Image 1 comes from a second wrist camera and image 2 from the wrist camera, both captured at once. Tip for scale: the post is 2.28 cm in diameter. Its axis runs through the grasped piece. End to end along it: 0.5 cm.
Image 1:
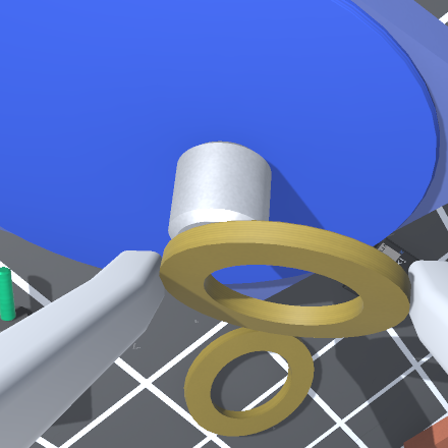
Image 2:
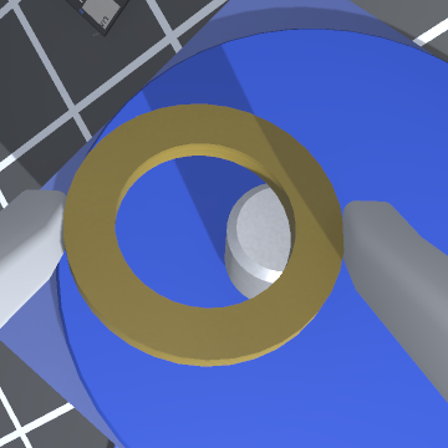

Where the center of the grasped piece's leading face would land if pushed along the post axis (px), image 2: (203, 250)
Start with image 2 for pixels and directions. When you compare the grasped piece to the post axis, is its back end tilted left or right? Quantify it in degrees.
Right, 5°
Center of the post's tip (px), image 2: (281, 228)
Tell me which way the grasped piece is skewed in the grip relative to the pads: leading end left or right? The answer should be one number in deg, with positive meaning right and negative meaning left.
-6
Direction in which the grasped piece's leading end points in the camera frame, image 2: [-0.10, 0.44, 0.89]
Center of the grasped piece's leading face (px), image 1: (286, 277)
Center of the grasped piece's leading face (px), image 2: (203, 231)
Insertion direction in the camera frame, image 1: [0.04, -0.89, 0.46]
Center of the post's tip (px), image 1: (217, 243)
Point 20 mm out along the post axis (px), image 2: (292, 189)
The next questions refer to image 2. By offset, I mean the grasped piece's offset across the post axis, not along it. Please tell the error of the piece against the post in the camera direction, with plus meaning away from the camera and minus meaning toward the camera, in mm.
-7.2 mm
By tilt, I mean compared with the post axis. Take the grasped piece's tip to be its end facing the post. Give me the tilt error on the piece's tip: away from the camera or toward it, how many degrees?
Toward the camera, 5°
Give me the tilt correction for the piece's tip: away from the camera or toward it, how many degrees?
Away from the camera, 5°
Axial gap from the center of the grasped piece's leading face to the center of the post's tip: 11.0 mm
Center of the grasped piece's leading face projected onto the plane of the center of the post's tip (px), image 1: (287, 233)
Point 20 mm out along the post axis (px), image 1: (209, 324)
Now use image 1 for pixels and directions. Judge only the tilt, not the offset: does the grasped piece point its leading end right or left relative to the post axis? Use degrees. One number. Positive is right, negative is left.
5
